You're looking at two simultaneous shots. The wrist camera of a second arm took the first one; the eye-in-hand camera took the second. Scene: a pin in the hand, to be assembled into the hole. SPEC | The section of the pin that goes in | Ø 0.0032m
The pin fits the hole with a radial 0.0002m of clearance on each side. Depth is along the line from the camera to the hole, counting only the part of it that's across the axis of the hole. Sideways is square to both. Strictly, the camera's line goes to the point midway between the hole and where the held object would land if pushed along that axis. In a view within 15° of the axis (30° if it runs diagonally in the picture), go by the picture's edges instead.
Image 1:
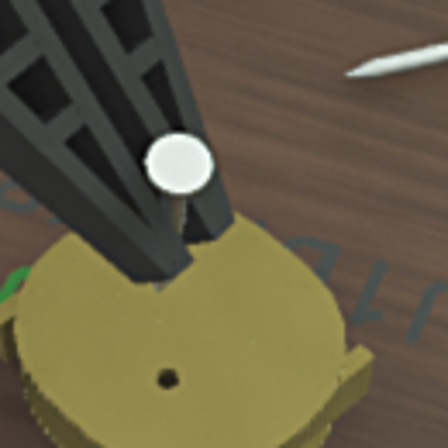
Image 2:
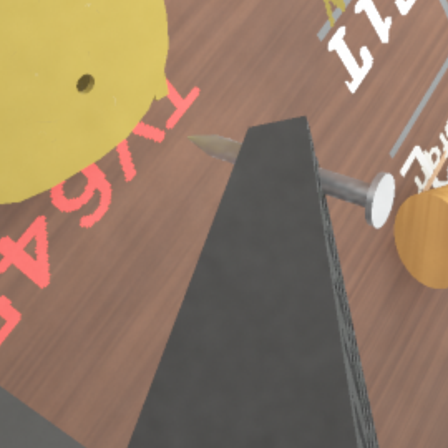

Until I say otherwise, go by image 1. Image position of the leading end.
(158, 291)
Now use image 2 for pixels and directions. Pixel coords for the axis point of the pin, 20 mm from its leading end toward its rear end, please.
(298, 173)
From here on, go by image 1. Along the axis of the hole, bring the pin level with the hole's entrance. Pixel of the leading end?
(160, 398)
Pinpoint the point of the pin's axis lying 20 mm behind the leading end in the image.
(170, 220)
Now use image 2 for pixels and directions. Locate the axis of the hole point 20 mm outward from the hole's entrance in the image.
(153, 115)
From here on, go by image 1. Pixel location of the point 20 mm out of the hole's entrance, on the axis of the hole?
(166, 296)
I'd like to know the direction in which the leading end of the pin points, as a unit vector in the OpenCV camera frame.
[-0.06, 0.30, 0.95]
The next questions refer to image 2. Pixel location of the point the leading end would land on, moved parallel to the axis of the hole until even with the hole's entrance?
(97, 94)
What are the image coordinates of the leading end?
(188, 137)
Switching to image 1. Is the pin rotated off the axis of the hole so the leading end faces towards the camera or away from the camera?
away
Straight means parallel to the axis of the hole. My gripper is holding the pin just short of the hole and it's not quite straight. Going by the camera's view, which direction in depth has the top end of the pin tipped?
Toward the camera
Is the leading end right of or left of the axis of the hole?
left
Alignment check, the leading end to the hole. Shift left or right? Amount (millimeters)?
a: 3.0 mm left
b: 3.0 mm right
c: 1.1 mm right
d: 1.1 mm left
c
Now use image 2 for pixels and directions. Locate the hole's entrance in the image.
(85, 83)
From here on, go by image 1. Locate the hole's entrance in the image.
(167, 378)
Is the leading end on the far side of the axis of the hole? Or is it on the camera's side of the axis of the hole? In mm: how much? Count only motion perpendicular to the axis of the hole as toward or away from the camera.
3.4 mm to the camera's side
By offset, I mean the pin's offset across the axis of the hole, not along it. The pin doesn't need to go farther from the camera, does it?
Yes, it does.
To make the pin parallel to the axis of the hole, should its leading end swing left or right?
right
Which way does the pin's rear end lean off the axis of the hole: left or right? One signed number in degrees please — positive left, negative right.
-4
